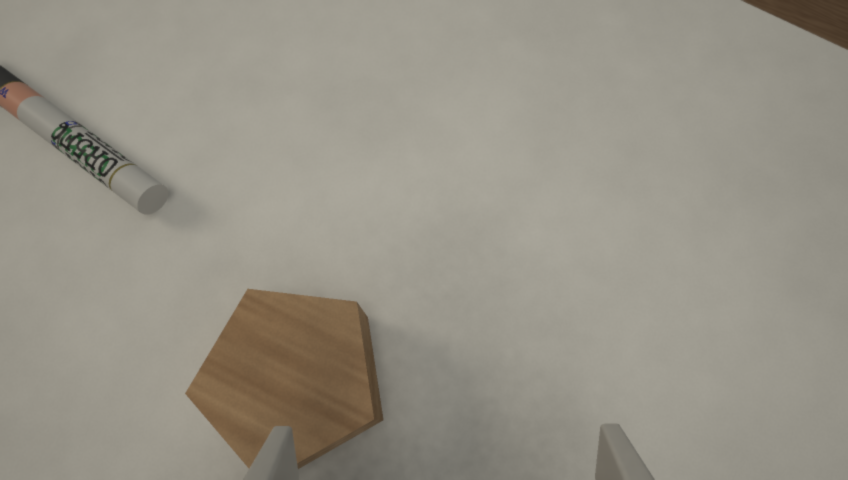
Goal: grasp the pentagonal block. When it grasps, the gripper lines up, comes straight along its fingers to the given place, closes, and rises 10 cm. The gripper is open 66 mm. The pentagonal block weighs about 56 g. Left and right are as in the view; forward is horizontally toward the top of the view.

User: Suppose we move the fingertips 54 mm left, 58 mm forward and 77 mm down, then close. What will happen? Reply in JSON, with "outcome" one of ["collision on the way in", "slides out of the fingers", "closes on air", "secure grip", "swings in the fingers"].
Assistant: {"outcome": "secure grip"}

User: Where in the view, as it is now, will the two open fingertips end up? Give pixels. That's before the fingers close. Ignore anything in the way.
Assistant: (226, 289) and (389, 286)

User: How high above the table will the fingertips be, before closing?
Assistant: 20 mm
